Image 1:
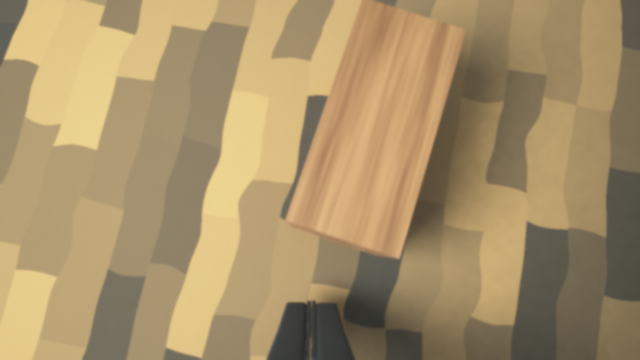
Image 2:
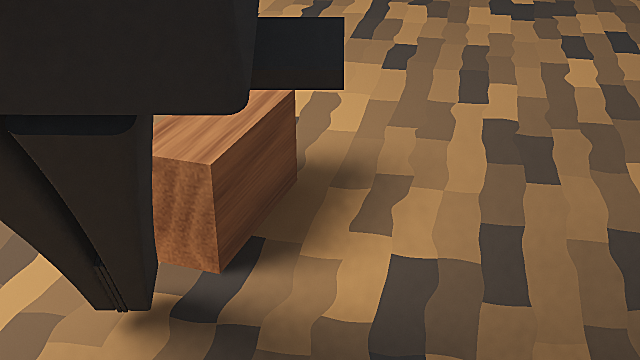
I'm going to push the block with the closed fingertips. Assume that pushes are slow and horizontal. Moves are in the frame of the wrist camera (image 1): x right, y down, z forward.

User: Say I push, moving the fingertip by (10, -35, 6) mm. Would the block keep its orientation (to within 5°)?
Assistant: Yes
